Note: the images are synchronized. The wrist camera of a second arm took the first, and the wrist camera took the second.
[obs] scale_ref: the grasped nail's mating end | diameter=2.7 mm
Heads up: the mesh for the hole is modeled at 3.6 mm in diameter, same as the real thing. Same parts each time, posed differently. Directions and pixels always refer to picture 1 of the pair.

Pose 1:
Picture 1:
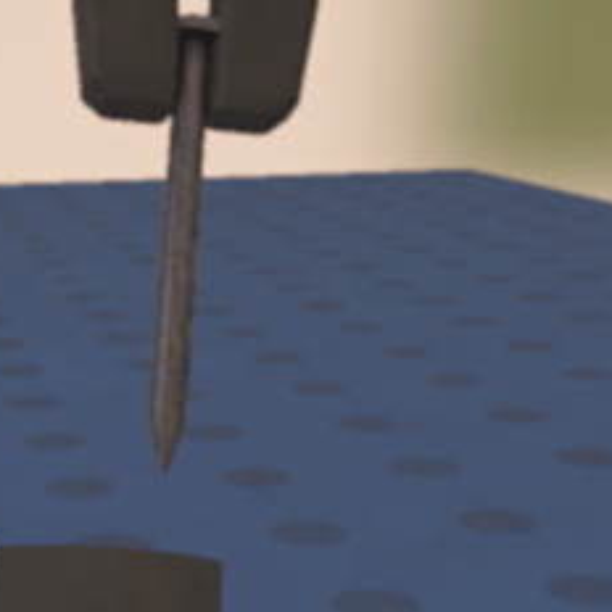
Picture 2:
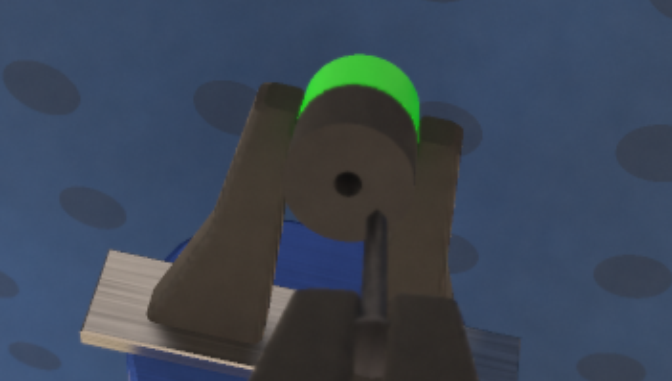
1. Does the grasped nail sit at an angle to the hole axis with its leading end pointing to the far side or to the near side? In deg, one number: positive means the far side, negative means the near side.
-8
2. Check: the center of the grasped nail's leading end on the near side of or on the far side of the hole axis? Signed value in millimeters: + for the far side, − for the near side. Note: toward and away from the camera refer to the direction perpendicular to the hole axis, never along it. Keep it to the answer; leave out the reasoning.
0.6
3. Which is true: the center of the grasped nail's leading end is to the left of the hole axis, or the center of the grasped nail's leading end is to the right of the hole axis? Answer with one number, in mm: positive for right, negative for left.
4.0
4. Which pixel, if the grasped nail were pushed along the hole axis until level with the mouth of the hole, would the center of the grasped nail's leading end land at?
[158, 562]
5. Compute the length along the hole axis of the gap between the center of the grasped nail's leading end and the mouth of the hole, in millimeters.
6.2

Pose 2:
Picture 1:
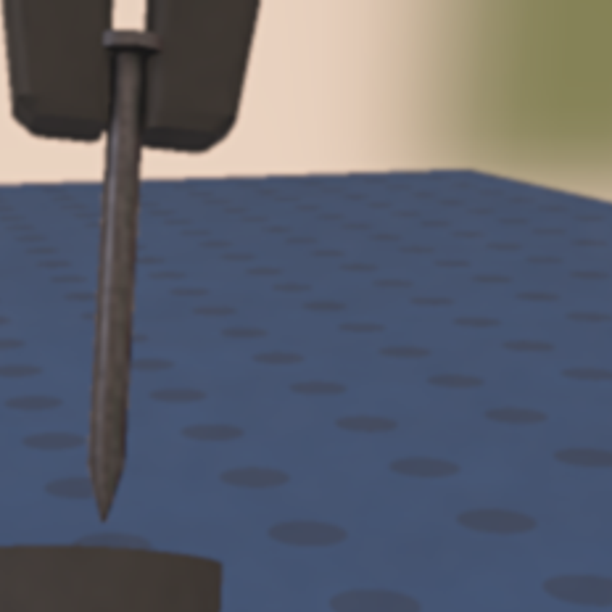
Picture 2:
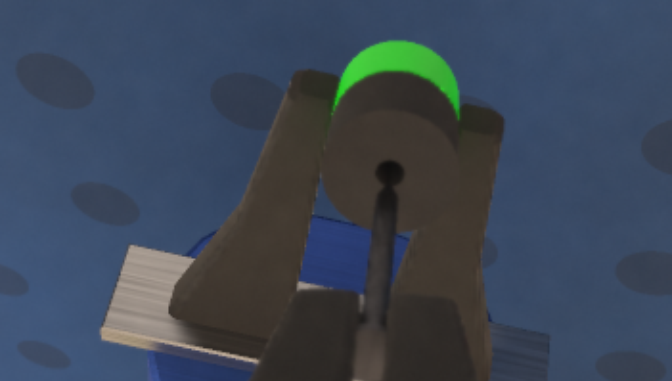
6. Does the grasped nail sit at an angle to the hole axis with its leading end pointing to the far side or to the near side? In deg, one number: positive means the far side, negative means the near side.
0
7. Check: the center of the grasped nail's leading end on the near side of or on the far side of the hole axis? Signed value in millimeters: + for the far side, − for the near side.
0.0
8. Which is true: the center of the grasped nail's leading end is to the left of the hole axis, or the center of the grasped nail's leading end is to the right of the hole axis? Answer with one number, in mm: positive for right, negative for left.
0.0
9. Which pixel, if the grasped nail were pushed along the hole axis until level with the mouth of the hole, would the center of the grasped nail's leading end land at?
[101, 559]
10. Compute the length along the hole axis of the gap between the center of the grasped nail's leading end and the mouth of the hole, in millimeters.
2.6
